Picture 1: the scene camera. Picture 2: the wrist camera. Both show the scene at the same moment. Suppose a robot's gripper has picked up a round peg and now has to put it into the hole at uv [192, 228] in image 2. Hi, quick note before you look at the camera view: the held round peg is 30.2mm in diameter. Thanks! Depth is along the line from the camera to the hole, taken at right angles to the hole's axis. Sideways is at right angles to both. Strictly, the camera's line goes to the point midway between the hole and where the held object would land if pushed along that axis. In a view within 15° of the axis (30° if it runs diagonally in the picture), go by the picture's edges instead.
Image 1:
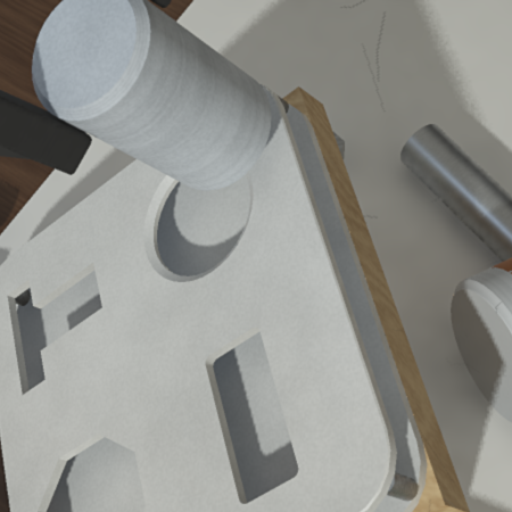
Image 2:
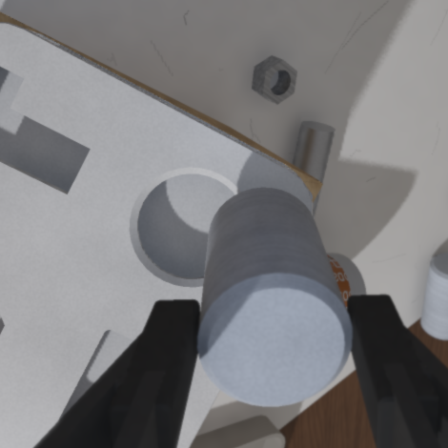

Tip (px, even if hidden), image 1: [220, 132]
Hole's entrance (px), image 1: [196, 214]
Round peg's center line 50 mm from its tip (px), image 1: [94, 53]
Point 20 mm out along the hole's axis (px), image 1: [141, 184]
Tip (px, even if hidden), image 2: [262, 236]
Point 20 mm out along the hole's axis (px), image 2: [185, 244]
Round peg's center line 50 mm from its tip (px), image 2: [275, 338]
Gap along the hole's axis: 8.8 mm
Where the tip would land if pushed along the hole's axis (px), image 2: [261, 229]
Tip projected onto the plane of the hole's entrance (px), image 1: [243, 147]

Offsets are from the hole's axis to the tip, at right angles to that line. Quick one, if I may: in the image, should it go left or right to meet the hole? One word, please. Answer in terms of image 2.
left

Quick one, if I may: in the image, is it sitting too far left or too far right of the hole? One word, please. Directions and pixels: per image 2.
right

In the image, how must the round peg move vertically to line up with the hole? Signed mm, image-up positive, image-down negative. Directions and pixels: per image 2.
+0.8 mm

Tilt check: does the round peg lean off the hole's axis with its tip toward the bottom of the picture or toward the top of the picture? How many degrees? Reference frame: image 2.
Up, 11°

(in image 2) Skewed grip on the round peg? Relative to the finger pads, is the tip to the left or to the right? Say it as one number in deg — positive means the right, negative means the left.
-3
